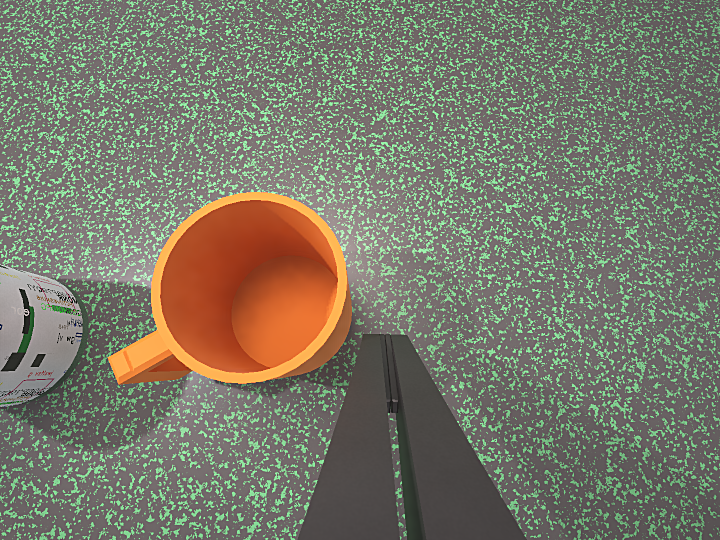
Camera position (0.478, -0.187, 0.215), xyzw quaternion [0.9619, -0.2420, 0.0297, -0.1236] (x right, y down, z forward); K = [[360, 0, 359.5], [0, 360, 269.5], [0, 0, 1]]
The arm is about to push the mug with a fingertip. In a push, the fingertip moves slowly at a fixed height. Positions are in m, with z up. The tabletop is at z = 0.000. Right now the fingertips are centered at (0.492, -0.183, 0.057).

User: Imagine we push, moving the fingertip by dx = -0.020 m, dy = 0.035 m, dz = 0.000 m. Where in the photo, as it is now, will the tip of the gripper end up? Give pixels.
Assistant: (307, 290)

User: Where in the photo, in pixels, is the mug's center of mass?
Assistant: (266, 307)

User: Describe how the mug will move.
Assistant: It slides, and turns counterclockwise by about 10° (seen from above).
